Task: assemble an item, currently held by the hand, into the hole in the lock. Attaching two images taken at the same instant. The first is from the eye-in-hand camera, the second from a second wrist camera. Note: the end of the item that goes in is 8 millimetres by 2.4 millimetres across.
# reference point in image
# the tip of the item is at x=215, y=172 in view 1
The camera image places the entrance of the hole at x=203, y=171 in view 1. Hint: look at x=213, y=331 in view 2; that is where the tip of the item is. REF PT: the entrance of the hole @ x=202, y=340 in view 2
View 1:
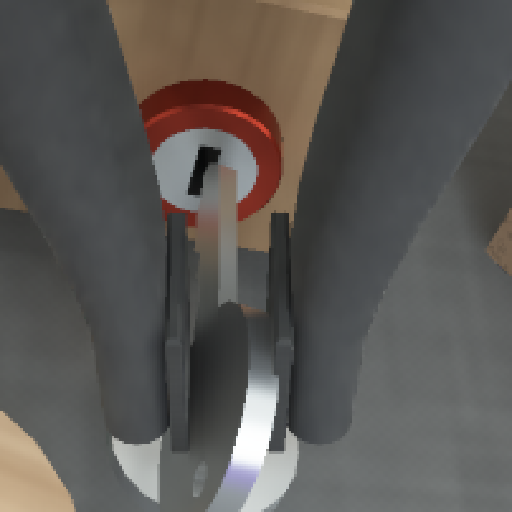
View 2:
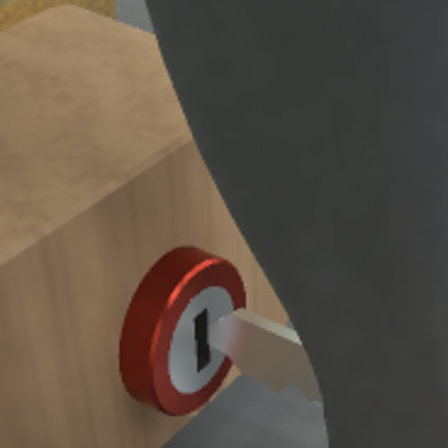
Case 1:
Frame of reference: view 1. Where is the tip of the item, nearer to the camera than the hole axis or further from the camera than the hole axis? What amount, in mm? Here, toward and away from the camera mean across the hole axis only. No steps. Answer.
Nearer, 1 mm
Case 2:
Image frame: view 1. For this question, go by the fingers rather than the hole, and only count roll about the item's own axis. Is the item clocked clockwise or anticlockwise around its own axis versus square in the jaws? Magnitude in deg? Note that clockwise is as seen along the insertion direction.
Clockwise, 24°
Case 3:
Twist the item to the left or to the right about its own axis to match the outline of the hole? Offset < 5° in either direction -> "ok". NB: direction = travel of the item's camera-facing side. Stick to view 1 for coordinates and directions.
Left
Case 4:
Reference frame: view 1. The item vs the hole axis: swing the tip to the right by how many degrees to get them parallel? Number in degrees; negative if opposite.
0
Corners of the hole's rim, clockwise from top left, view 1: x=199, y=144, x=221, y=148, x=206, y=197, x=186, y=194
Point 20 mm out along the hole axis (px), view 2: x=338, y=400
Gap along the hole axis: 1 mm
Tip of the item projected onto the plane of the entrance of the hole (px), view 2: x=207, y=328
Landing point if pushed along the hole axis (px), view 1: x=215, y=167
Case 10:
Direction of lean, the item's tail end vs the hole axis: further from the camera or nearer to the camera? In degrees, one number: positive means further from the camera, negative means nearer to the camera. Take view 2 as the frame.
0
